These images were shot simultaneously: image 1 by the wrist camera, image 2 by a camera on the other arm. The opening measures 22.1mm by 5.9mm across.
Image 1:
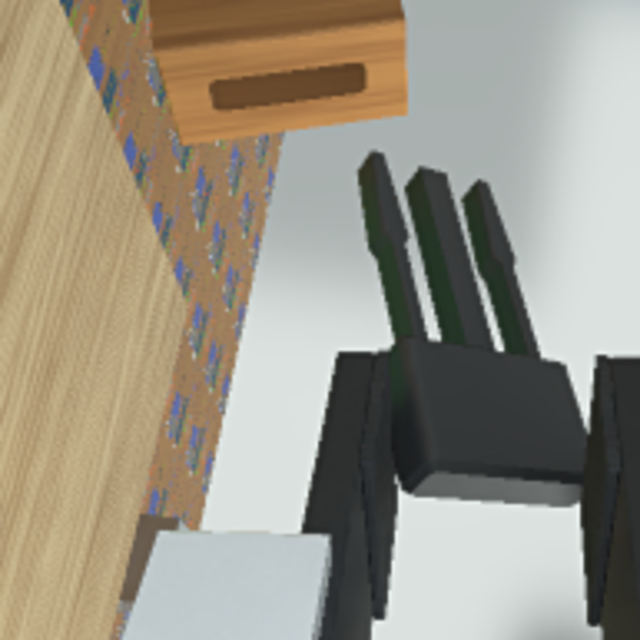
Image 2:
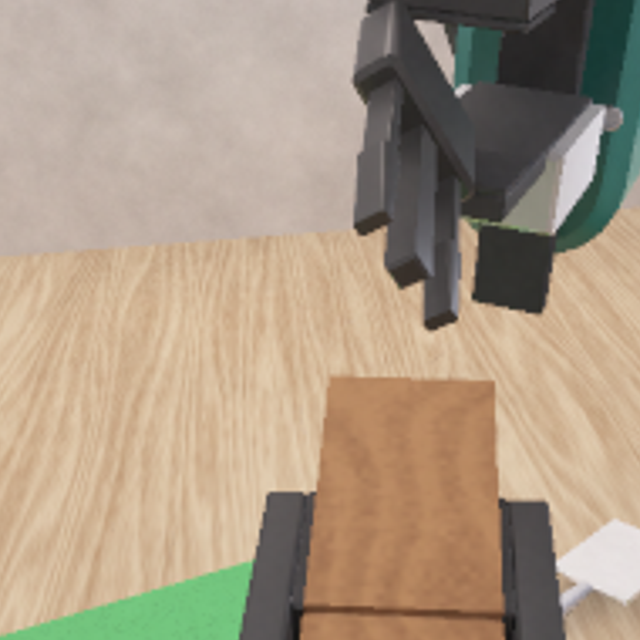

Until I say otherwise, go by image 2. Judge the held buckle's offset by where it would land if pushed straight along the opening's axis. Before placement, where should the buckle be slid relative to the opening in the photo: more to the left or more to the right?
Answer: It should be slid more to the right.

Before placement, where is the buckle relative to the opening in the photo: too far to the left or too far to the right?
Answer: It's too far to the left.

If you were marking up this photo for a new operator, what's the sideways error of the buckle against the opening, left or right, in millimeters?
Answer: Left, 0.9 mm

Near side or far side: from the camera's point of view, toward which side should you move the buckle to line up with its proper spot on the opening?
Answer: Far side

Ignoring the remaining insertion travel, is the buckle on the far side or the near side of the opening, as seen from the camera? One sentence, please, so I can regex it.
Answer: It is on the near side.
